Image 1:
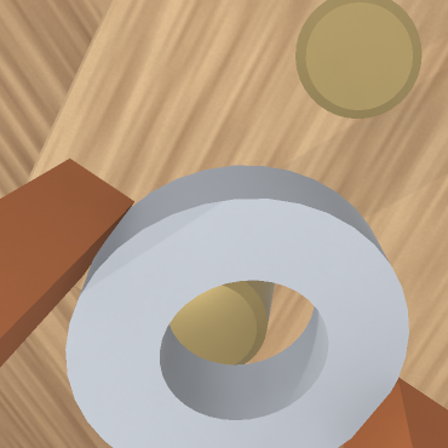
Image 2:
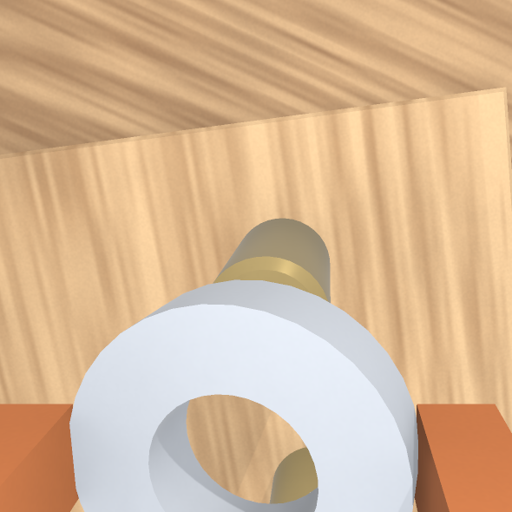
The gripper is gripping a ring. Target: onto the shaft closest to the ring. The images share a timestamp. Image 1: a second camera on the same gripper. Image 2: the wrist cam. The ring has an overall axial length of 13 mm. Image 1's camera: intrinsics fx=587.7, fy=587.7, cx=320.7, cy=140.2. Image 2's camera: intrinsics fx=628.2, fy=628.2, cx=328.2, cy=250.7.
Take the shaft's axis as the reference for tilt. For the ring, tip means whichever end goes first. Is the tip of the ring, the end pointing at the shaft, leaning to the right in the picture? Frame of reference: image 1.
No

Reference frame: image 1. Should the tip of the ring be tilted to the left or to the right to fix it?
The tip should be tilted to the right.

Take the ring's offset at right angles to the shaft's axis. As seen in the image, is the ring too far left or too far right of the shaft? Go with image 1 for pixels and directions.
Too far right

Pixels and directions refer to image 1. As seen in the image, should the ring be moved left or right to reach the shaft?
Left

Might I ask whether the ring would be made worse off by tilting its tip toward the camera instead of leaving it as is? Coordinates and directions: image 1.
Yes

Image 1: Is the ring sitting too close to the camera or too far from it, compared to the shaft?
Too close

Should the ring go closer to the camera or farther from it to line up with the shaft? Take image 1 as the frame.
Farther
